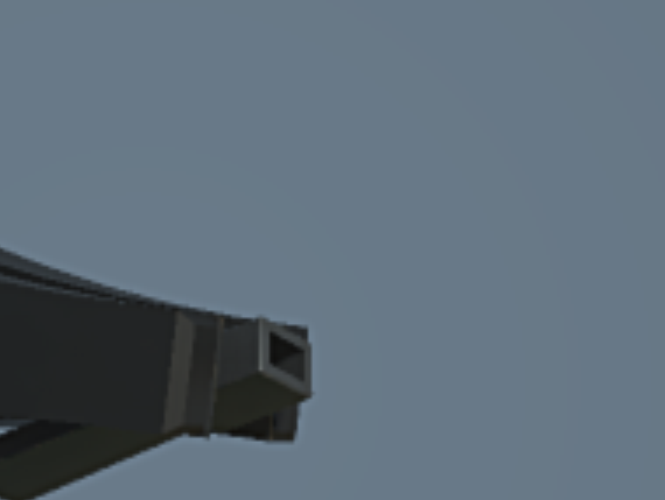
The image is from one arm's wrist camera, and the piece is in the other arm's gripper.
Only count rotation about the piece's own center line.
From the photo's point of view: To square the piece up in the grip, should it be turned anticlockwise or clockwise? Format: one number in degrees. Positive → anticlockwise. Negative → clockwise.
+18
